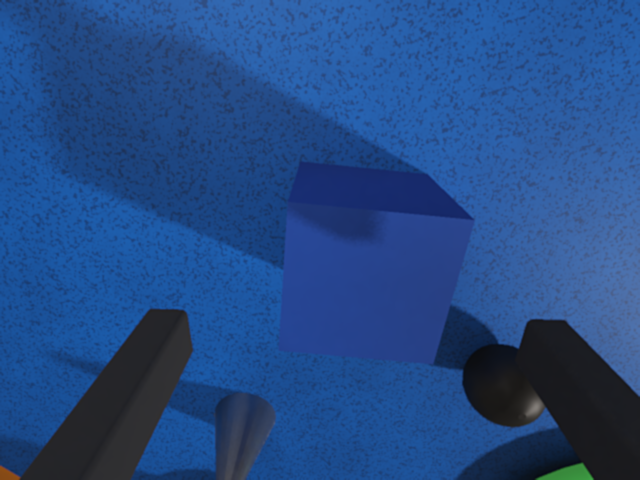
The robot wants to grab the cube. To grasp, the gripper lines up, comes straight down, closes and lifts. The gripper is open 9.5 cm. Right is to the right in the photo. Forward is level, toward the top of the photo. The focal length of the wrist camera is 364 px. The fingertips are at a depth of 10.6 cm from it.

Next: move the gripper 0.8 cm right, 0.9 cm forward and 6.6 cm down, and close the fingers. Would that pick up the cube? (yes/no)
yes

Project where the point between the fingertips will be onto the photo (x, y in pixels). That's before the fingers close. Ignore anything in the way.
[363, 223]

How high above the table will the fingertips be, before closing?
2.3 cm

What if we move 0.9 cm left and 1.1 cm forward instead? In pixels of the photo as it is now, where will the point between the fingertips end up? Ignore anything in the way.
[324, 302]

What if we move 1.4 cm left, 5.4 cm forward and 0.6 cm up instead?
[299, 149]

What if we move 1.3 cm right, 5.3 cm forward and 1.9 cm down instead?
[403, 138]

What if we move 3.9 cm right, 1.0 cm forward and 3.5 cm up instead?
[572, 413]

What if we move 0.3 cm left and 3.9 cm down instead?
[339, 269]
